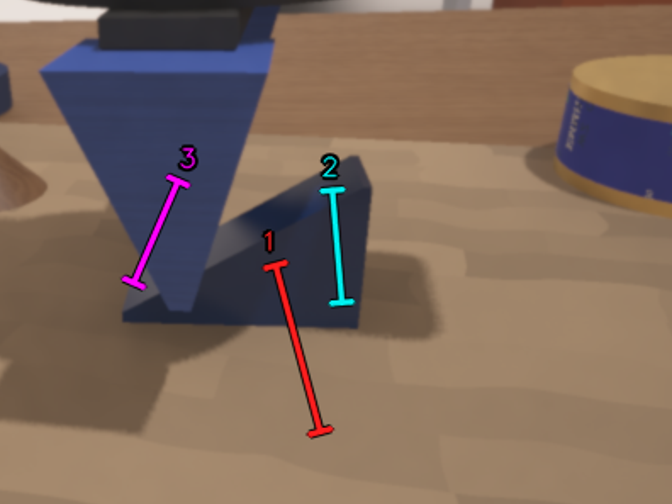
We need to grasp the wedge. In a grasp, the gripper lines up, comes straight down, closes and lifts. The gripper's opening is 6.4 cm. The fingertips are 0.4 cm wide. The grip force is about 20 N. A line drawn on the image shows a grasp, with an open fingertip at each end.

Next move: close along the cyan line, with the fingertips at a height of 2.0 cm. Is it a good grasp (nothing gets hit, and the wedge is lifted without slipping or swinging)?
Yes
